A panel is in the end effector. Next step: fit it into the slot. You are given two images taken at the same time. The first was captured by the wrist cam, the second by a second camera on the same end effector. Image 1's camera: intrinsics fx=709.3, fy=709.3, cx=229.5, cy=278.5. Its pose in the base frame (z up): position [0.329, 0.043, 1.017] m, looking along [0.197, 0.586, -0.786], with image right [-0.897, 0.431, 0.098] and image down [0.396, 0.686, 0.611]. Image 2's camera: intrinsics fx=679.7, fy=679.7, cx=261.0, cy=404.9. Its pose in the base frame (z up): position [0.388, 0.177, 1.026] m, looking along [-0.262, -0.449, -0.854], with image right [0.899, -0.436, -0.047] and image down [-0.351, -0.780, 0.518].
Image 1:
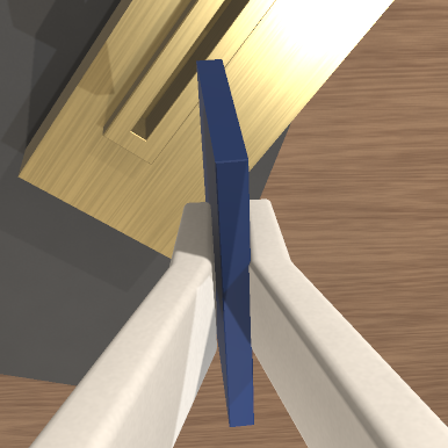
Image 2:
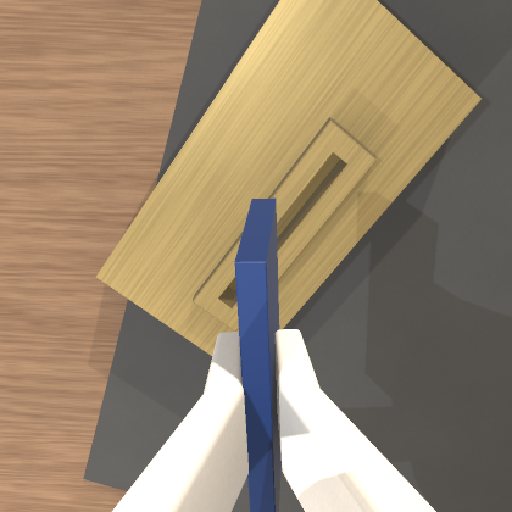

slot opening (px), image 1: x=193, y=60
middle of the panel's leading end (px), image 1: x=216, y=194
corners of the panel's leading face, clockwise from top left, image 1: x=196, y=60, x=222, y=58, x=232, y=298, x=212, y=300
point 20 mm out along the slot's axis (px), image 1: x=197, y=86
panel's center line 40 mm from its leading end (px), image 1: x=237, y=313
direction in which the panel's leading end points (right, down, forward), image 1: [-0.11, -0.62, 0.78]
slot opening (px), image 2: x=279, y=235
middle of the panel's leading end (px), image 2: x=268, y=331
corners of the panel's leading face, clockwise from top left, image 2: x=251, y=198, x=276, y=198, x=282, y=441, x=262, y=441
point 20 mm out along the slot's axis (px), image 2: x=277, y=255
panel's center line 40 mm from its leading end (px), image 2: x=258, y=424
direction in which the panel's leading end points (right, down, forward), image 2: [0.06, -0.51, 0.86]
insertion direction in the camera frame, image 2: [0.05, -0.52, 0.85]
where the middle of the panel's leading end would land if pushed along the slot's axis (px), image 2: x=277, y=231
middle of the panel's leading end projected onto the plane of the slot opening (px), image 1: x=195, y=63
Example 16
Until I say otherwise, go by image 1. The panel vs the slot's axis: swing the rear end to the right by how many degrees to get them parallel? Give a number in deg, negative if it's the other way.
0
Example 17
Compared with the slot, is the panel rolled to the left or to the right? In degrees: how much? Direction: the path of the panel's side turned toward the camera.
left, 39 deg
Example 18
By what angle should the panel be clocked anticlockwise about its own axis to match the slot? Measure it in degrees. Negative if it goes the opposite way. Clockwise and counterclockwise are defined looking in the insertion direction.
-39
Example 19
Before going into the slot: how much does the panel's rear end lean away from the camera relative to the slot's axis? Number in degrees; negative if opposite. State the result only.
1
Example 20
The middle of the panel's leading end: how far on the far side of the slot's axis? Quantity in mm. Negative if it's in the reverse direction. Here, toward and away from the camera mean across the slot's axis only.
1
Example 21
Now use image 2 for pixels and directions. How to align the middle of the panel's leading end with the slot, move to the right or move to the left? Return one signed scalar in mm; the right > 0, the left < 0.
1
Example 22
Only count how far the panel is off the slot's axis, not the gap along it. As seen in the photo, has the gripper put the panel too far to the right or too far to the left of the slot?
It has put it too far to the left.
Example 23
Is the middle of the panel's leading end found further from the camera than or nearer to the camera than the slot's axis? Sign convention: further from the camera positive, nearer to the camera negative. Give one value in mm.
-1
